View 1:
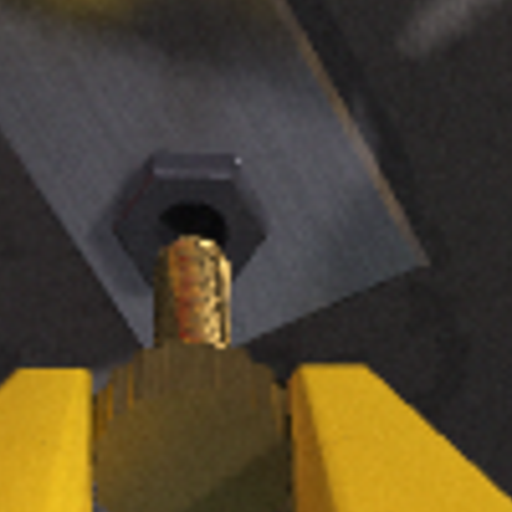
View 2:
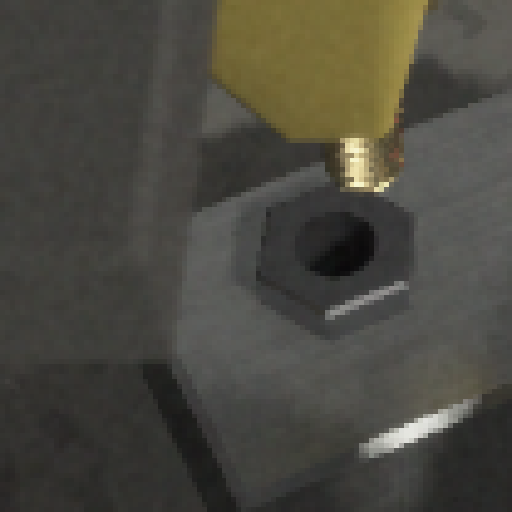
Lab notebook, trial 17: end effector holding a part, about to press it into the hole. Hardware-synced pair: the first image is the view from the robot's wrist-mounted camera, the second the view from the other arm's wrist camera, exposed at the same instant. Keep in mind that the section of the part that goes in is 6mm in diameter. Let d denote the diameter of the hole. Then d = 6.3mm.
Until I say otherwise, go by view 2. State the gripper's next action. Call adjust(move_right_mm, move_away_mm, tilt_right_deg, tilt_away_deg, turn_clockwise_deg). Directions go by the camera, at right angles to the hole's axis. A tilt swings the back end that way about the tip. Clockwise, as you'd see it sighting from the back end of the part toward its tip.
adjust(-2.7, 0.4, 0, 0, 0)
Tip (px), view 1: (190, 267)
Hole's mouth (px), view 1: (190, 233)
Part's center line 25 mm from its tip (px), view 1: (192, 458)
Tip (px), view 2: (364, 163)
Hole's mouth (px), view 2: (336, 243)
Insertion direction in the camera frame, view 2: [0.05, 0.59, 0.80]
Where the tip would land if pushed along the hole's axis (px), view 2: (371, 244)
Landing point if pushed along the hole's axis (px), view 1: (190, 205)
